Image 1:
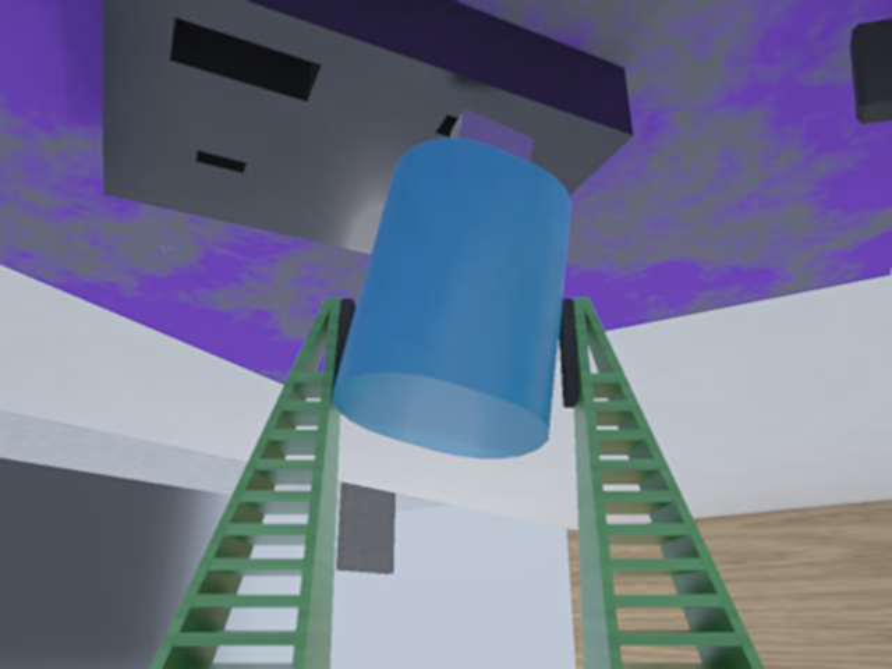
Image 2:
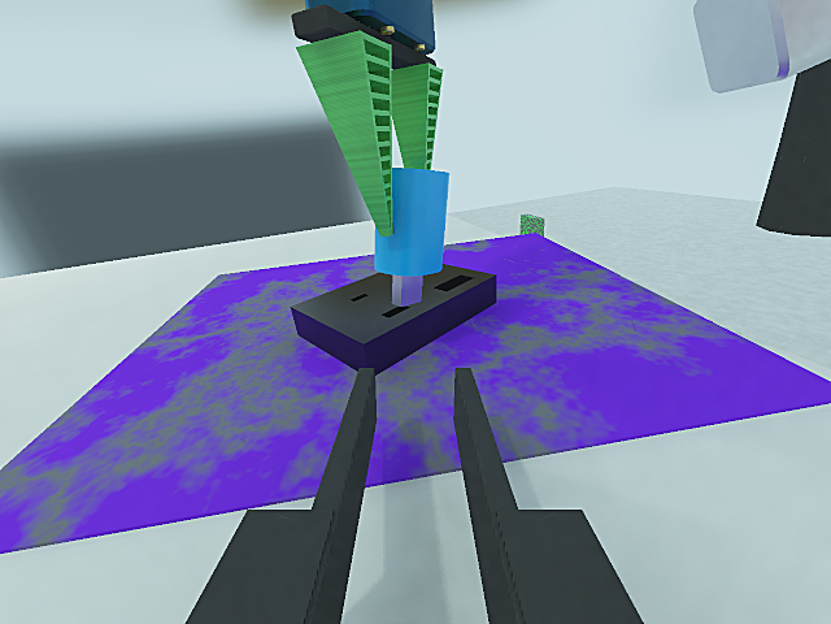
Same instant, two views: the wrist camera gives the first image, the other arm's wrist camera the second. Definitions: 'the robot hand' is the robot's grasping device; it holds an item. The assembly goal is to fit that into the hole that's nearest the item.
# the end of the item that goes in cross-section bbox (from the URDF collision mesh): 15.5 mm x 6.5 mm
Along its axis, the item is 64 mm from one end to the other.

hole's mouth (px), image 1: (473, 134)
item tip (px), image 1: (492, 133)
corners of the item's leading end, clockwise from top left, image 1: (465, 108), (531, 137), (517, 156), (454, 128)
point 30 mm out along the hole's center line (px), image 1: (475, 252)
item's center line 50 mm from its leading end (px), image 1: (454, 344)
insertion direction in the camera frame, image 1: [-0.01, -0.93, 0.38]
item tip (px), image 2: (406, 302)
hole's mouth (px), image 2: (395, 311)
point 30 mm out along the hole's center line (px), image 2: (388, 258)
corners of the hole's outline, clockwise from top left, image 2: (380, 314), (402, 304), (410, 307), (388, 318)
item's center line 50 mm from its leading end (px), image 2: (411, 202)
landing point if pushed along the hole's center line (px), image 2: (408, 315)
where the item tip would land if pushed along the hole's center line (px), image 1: (491, 105)
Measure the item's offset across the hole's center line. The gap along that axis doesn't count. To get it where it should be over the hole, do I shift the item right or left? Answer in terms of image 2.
left
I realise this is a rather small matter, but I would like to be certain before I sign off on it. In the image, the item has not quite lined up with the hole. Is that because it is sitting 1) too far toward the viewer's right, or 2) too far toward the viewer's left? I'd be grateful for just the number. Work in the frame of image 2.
1
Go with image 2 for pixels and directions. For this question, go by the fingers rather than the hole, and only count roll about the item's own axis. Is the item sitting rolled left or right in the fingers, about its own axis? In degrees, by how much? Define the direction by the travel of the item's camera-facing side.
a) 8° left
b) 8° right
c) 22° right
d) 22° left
d
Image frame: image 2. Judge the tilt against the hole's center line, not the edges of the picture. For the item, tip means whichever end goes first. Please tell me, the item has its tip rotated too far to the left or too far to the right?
Too far to the left.
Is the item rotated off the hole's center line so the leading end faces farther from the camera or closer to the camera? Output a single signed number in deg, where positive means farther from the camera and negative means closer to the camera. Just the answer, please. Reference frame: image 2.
-6
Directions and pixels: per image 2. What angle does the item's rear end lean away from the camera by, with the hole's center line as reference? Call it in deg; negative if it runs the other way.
+6
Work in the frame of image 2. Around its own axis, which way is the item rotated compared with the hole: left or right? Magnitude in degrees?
right, 3°
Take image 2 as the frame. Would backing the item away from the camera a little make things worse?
No
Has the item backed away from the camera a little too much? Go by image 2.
No
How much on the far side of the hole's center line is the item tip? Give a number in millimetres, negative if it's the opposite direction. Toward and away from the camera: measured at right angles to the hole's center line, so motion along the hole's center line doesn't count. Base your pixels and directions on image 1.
-8.6
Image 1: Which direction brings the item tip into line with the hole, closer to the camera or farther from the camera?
farther
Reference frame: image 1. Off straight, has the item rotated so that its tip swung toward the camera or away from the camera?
Away from the camera
